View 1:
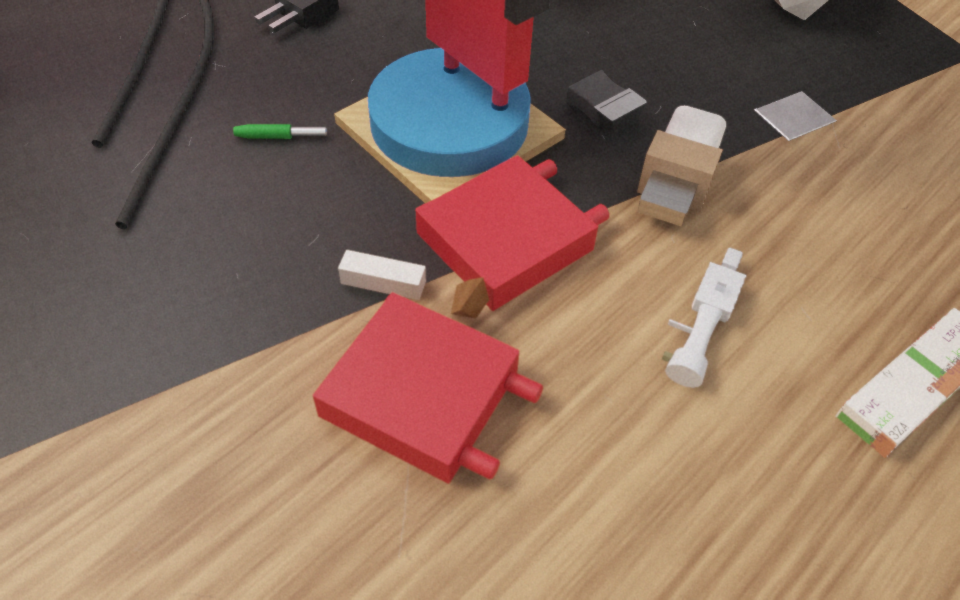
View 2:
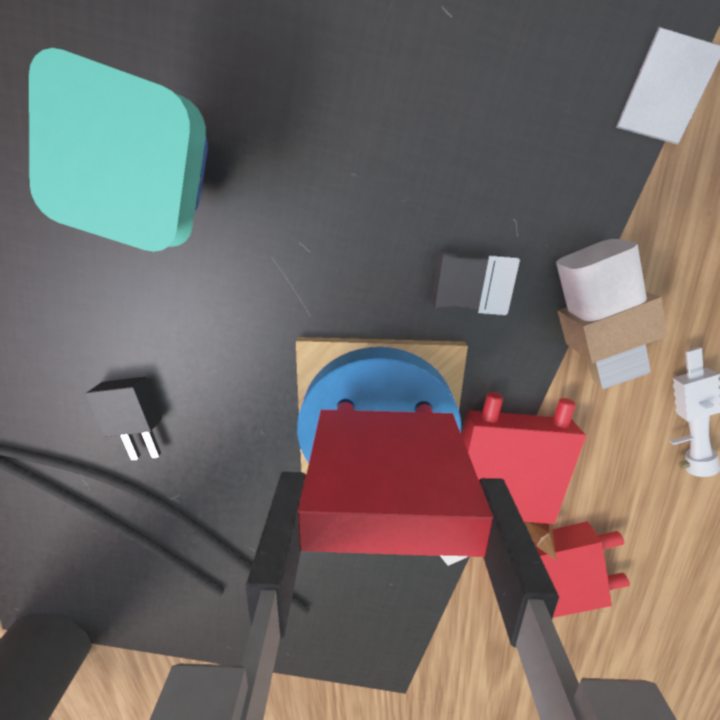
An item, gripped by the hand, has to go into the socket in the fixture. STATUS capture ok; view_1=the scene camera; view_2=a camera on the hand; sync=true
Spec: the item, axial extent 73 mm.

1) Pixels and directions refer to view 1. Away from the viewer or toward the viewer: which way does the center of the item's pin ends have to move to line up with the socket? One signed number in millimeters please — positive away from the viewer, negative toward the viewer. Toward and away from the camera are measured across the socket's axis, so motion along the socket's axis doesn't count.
0
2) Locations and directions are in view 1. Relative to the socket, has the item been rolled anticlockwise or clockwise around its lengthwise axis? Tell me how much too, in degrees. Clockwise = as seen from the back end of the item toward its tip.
0 deg
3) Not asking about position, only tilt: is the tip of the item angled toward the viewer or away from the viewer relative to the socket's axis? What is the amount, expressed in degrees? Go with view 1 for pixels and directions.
0 deg
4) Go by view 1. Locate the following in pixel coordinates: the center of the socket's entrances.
(475, 86)
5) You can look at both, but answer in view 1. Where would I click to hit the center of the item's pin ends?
(475, 82)
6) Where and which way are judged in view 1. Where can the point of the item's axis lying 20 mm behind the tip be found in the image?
(476, 48)
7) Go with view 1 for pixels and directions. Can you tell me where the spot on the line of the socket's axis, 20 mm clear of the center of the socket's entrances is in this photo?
(476, 52)
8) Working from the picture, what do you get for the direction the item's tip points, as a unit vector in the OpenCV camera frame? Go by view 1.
[-0.02, 0.60, 0.80]
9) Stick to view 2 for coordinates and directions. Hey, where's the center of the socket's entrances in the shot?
(384, 407)
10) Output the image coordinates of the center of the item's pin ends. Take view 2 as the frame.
(384, 410)
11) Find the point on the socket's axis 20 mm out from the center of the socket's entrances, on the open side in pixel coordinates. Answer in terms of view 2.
(386, 431)
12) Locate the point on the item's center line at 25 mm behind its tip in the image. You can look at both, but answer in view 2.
(386, 441)
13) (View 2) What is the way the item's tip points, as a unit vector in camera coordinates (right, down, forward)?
[0.02, -0.39, 0.92]
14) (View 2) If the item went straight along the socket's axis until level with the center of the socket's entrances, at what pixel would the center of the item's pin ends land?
(384, 407)
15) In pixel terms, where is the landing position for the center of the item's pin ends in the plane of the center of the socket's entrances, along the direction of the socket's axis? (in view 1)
(475, 86)
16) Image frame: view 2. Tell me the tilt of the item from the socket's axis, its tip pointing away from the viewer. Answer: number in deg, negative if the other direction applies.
0
